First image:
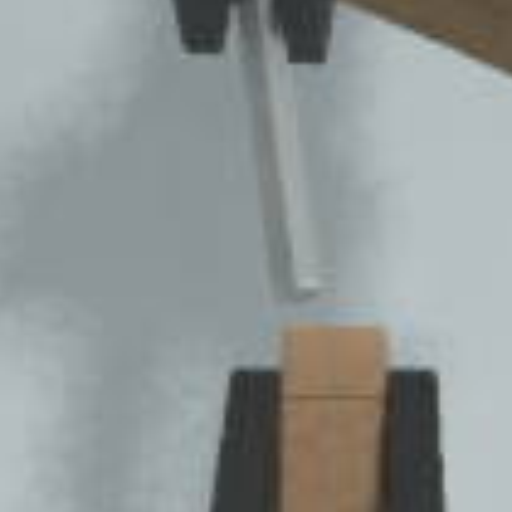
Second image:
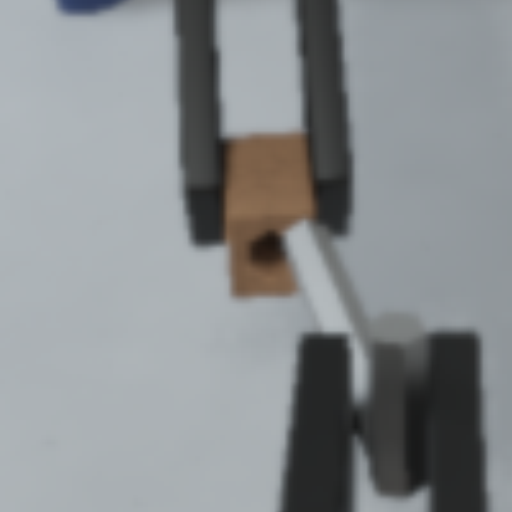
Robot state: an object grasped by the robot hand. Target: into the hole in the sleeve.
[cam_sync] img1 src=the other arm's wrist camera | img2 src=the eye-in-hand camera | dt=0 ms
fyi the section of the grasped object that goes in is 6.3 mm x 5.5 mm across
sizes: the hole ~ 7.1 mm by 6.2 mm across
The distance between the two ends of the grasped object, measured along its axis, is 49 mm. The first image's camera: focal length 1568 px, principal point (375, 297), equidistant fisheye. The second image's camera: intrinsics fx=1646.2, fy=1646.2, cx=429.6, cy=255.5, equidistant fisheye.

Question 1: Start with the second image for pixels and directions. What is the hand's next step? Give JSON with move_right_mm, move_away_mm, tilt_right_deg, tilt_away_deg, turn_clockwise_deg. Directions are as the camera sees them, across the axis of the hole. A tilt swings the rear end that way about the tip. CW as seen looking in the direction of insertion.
{"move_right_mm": -4.4, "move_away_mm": 4.4, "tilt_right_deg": -8, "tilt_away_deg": -1, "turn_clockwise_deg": 0}
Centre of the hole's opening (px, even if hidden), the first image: (335, 344)
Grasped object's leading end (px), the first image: (297, 295)
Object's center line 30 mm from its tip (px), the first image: (266, 71)
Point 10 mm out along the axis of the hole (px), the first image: (336, 264)
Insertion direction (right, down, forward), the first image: [0.00, 0.93, -0.37]
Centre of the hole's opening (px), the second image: (272, 256)
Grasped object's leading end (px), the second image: (305, 239)
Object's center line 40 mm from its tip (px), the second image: (382, 422)
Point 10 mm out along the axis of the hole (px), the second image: (275, 296)
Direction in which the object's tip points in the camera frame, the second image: [-0.27, -0.50, 0.83]
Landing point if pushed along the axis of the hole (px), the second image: (303, 223)
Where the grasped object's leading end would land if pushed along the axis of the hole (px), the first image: (297, 330)
